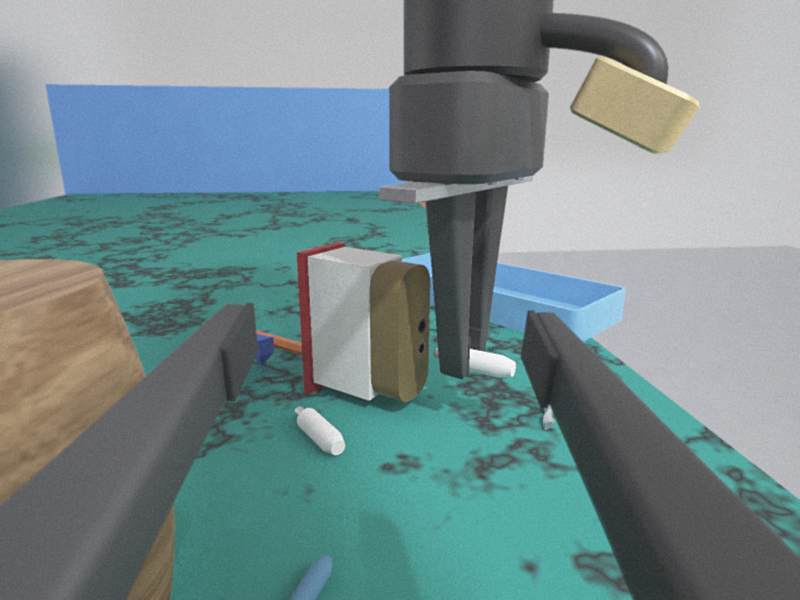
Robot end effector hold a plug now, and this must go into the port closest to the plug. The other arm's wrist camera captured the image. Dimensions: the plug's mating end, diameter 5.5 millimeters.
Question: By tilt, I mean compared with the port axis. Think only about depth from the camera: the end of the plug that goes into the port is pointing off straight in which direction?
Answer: Toward the camera
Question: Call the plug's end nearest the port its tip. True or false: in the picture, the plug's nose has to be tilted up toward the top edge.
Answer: True
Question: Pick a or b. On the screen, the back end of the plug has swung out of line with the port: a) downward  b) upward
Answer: b
